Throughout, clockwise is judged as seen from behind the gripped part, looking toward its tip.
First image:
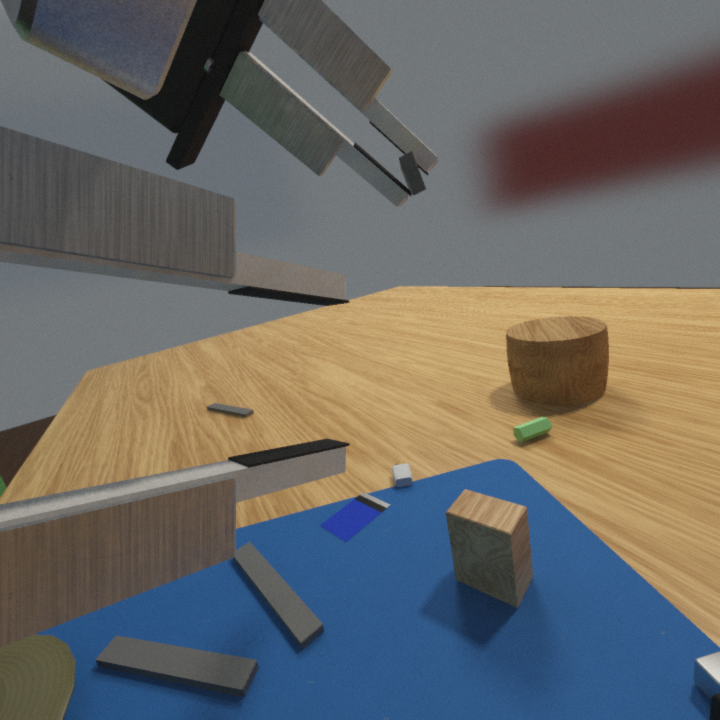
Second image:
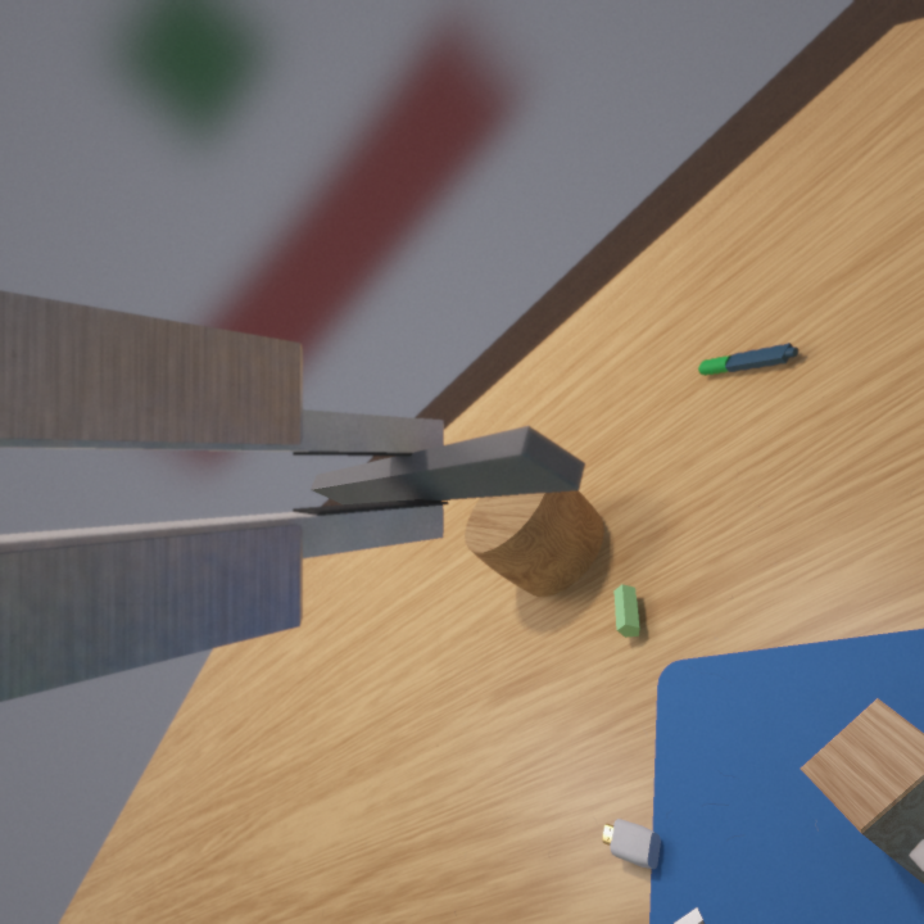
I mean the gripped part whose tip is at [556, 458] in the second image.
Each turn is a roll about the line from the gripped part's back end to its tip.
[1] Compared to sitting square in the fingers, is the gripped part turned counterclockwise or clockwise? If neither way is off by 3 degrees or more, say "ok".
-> counterclockwise
